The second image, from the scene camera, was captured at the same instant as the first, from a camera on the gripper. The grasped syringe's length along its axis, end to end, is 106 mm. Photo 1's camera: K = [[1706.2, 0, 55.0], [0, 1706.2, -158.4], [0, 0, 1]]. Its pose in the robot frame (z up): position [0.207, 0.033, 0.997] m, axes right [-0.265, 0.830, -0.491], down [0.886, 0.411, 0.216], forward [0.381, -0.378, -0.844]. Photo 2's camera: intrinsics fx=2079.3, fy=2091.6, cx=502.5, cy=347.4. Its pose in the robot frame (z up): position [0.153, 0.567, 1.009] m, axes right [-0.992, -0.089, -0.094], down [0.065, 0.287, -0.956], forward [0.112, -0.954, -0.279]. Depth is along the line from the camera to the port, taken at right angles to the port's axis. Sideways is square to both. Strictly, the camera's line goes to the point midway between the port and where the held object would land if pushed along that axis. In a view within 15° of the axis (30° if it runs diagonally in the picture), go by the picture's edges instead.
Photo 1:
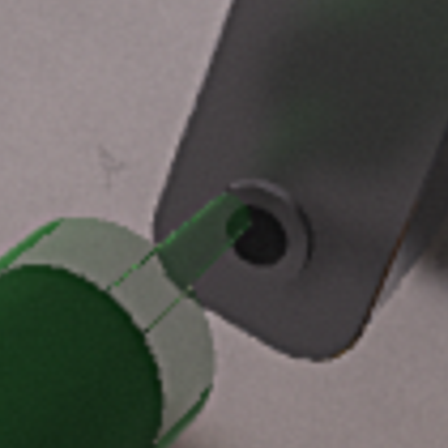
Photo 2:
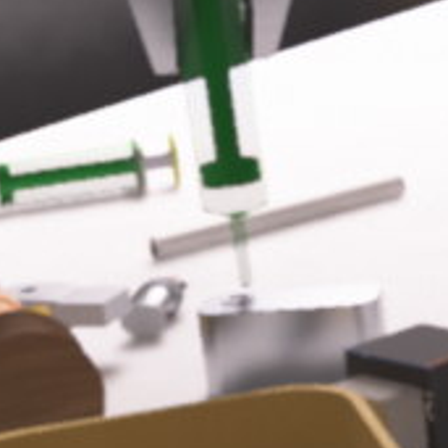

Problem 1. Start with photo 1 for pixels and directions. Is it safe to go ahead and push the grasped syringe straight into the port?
Not yet. Move the grasped syringe 3 mm right and 1 mm away from the camera. Then push it straight in.
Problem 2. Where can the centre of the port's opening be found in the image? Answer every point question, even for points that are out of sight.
x=256, y=236
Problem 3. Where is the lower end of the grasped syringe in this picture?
x=231, y=213
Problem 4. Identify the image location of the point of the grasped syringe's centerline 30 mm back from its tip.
x=60, y=372
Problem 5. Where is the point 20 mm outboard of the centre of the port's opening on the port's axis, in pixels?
x=160, y=337
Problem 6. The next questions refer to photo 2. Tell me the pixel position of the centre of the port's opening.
x=238, y=296
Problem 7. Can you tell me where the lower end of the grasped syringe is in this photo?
x=246, y=285
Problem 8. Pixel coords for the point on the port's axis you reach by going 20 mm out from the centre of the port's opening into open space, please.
x=228, y=228
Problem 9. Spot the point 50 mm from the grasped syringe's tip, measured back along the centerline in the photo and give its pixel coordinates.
x=221, y=111
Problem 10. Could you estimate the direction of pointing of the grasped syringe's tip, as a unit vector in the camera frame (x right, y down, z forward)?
[0.11, 0.96, 0.25]
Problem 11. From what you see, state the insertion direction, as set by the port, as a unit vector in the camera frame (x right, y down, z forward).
[0.09, 0.96, 0.28]
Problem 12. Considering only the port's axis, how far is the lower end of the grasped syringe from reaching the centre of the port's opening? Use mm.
2 mm
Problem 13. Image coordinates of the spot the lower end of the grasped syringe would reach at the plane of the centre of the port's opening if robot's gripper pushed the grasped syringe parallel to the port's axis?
x=247, y=294
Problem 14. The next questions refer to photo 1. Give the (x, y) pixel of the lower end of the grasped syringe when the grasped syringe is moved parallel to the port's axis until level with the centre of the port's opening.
x=242, y=202
